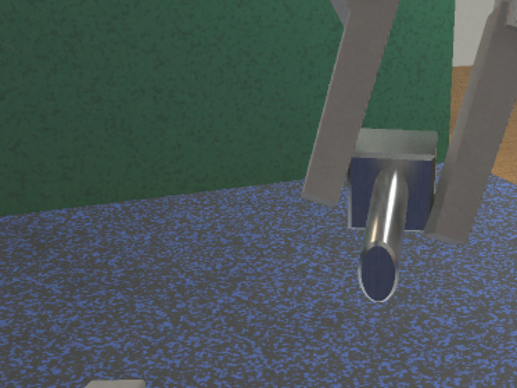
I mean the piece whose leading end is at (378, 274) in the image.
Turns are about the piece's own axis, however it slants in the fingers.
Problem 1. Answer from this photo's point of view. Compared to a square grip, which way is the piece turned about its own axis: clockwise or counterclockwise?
counterclockwise

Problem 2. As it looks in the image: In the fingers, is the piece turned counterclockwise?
yes
